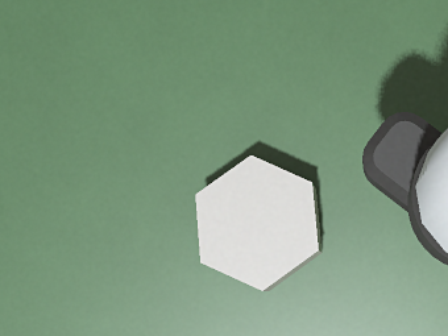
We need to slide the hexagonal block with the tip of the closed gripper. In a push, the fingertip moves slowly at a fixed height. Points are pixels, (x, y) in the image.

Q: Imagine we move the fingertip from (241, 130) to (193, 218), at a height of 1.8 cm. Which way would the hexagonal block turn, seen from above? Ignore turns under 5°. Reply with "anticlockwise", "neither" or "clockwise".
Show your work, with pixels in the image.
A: In the image, it goes mostly down.
The center of mass is at (260, 224).
The push's line passes left of the center of mass.
Pushing down, left of the center of mass, turns it counterclockwise.
Answer: anticlockwise
